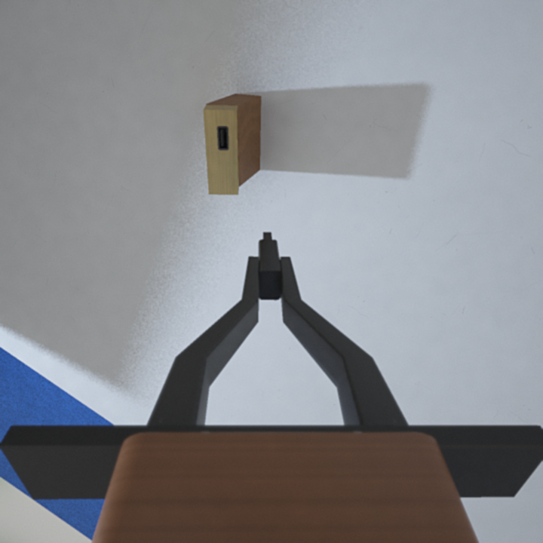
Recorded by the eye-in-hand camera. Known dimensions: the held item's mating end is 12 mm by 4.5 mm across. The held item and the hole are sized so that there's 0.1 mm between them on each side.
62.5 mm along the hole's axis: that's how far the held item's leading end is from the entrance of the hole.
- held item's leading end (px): (267, 242)
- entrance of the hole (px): (223, 138)
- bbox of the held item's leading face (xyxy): [262, 231, 271, 253]
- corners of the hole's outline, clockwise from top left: (218, 127), (226, 127), (227, 148), (219, 148)
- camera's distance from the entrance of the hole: 24.2 cm
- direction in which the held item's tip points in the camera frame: [-0.02, -0.47, 0.88]
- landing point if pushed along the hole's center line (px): (265, 195)
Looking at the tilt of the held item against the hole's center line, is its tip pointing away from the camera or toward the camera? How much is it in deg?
away, 6°
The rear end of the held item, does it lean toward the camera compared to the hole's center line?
yes
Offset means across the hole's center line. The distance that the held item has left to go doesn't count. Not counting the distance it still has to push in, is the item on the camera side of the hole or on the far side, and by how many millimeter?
On the far side, 33.6 mm.
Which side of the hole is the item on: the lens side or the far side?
the far side
